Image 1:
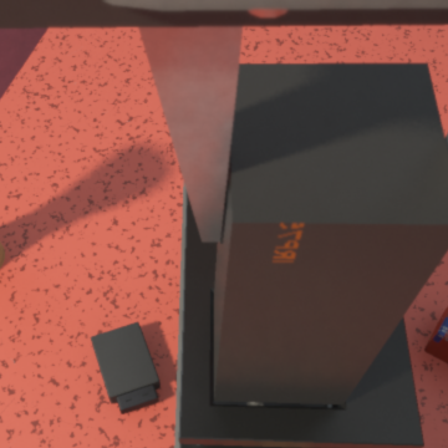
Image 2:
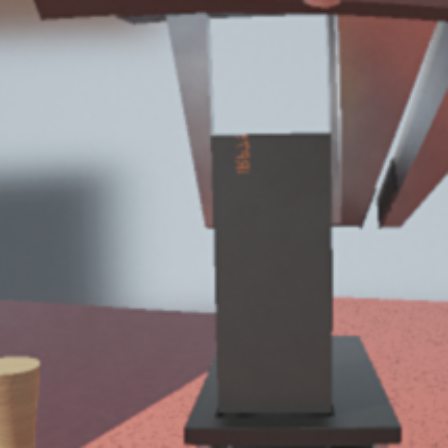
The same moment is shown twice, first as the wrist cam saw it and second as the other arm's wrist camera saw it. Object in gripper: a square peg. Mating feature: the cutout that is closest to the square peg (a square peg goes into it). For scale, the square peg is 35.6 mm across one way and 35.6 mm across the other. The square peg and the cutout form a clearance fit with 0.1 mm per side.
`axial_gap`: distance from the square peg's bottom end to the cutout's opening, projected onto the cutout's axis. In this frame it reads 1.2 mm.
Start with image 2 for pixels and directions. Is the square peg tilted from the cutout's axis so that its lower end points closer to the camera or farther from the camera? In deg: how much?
0°
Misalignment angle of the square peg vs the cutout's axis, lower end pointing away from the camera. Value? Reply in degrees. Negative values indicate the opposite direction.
0
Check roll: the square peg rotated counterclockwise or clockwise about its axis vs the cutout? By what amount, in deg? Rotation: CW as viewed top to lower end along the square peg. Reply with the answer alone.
0°
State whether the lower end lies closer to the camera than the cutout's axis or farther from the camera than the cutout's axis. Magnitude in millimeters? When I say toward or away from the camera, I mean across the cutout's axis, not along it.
0.0 mm
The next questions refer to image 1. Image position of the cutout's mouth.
(274, 345)
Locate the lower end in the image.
(275, 344)
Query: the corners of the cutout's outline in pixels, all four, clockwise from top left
(213, 291), (331, 293), (342, 406), (213, 402)
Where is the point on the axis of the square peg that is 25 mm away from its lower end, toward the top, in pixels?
(287, 304)
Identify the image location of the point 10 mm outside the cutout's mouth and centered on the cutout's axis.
(279, 331)
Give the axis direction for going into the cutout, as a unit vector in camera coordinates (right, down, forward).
[0.04, 0.47, 0.88]
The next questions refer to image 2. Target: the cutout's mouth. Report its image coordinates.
(275, 398)
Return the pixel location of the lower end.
(275, 395)
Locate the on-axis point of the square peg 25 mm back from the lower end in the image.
(275, 323)
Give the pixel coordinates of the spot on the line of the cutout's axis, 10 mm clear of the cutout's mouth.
(275, 370)
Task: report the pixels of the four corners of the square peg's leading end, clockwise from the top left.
(228, 380), (325, 379), (331, 412), (218, 412)
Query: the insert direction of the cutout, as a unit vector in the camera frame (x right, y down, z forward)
[0.03, 0.99, 0.14]
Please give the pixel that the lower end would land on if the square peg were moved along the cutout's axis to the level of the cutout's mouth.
(275, 398)
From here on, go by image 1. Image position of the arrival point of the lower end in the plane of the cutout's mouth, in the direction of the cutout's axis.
(274, 345)
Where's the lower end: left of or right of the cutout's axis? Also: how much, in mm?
0.0 mm
